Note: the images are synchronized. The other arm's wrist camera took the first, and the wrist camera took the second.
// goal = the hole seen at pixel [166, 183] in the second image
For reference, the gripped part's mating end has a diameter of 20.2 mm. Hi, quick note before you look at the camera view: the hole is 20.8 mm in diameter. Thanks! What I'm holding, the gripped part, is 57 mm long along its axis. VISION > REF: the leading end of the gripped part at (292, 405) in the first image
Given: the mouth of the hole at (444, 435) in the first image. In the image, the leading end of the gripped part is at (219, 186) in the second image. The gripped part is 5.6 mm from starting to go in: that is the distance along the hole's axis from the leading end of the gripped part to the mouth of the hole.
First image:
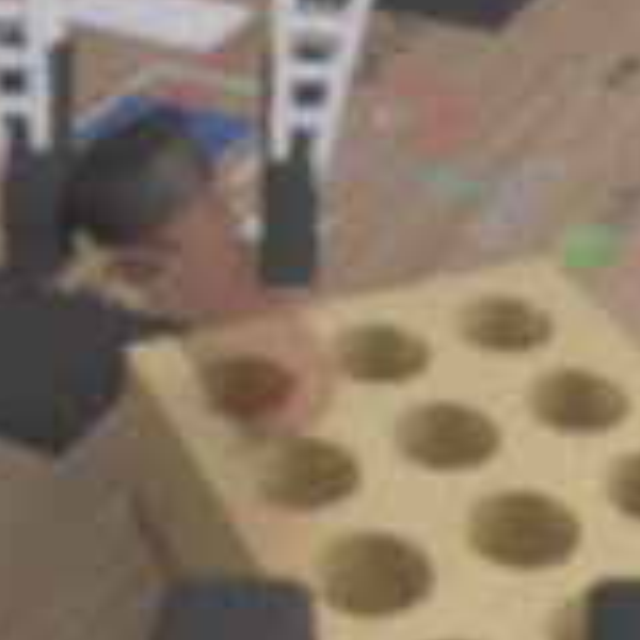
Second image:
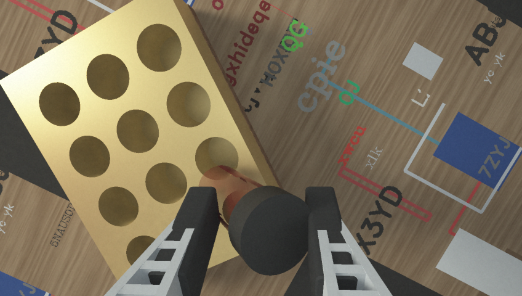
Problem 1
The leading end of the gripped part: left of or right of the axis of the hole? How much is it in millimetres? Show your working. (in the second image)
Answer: Tip at (219, 186), hole at (166, 183)
Gap along the axis ≈ 5.6 mm
Pushed straight in, it lands at (222, 183)
Its miss has a component of 56.1 px right
Scale that way ≈ 2.04 px/mm
Offset = 56.1 / 2.04 = 27.5 mm
Answer: Right, 27.5 mm

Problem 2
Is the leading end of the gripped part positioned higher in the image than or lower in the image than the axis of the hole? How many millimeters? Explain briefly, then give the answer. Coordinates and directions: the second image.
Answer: Tip at (219, 186), hole at (166, 183)
Gap along the axis ≈ 5.6 mm
Pushed straight in, it lands at (222, 183)
Its miss has a component of 1.5 px up in the image
Scale that way ≈ 2.01 px/mm
Offset = 1.5 / 2.01 = 0.7 mm
Answer: Higher, 0.7 mm

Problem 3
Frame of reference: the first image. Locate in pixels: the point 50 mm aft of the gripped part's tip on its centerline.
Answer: (141, 186)

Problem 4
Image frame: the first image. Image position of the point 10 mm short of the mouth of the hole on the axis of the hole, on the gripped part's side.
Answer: (448, 390)

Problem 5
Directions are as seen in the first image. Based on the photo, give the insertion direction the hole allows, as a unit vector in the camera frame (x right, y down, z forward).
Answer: [-0.07, 0.82, 0.57]

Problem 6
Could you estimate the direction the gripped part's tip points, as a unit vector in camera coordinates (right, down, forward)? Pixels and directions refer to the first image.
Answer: [0.43, 0.72, 0.54]

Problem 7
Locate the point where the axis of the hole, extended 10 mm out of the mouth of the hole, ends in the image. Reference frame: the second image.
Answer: (157, 189)

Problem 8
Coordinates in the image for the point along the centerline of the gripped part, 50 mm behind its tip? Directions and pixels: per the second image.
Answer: (268, 226)

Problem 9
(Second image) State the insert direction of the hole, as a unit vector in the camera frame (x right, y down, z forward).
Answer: [0.08, -0.16, 0.98]

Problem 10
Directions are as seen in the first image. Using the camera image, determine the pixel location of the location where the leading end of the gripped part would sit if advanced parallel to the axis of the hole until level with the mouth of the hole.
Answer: (292, 430)

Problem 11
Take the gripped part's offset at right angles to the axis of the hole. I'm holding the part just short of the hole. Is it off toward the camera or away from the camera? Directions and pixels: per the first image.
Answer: It's off toward the camera.

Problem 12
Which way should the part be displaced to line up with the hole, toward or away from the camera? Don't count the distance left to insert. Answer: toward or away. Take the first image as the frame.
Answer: away

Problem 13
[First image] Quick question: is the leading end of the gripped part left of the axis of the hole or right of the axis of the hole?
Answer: Left

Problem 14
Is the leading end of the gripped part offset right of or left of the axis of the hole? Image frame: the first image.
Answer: Left
